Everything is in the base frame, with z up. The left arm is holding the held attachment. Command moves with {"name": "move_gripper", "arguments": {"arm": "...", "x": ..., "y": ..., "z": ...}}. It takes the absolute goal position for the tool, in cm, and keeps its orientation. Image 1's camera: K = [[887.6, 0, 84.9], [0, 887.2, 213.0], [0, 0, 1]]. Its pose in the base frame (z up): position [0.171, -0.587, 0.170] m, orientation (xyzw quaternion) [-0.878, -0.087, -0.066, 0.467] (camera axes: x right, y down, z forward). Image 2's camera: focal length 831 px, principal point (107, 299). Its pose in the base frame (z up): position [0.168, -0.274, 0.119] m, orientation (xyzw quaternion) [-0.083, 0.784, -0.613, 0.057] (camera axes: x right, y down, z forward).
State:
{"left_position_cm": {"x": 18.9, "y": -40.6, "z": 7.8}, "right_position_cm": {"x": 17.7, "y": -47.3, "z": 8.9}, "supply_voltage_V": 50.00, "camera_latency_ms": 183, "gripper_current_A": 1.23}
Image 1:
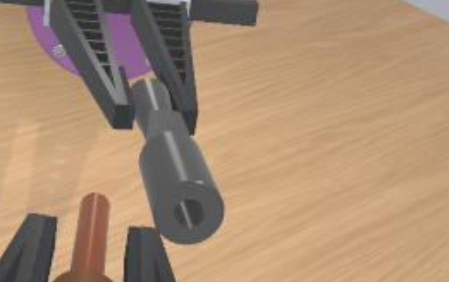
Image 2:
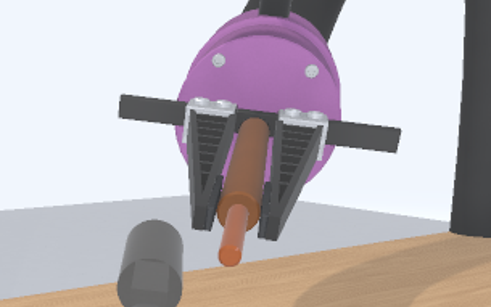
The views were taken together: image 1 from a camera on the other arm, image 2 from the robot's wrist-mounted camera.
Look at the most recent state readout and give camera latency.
183 ms
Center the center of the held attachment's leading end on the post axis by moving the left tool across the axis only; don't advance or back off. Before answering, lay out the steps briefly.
Now at {"x": 18.9, "y": -40.6, "z": 7.8}
Move by {"x": -1.7, "y": 0.0, "z": -0.2}
x: 18.9 - 1.7 = 17.2
y: -40.6 + 0.0 = -40.6
z: 7.8 - 0.2 = 7.6
Answer: {"name": "move_gripper", "arguments": {"arm": "left", "x": 17.2, "y": -40.6, "z": 7.6}}
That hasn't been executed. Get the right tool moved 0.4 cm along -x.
{"name": "move_gripper", "arguments": {"arm": "right", "x": 17.3, "y": -47.3, "z": 8.9}}
